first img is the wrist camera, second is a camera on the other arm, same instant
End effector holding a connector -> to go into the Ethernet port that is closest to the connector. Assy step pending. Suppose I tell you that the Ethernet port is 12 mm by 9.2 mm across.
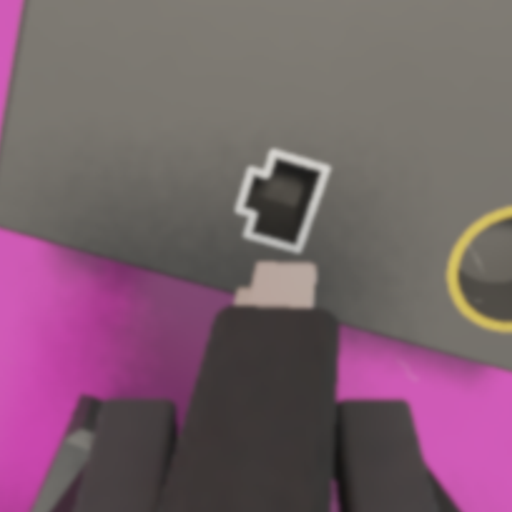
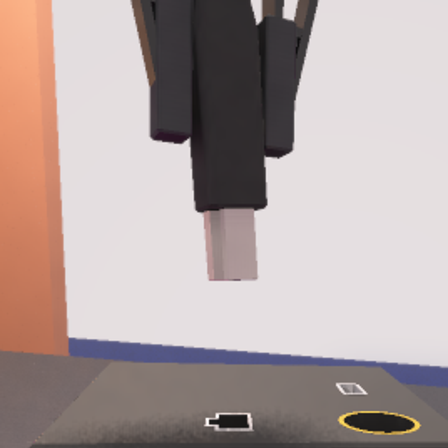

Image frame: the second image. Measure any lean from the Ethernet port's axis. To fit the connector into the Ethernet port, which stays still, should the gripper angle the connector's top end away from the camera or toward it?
Angle the top end 2 degrees toward the camera.

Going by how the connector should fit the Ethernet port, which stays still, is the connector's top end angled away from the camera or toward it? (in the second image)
The top end is angled 2 degrees away from the camera.

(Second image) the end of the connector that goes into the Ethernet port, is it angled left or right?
right

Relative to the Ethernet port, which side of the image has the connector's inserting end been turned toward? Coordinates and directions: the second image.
Right
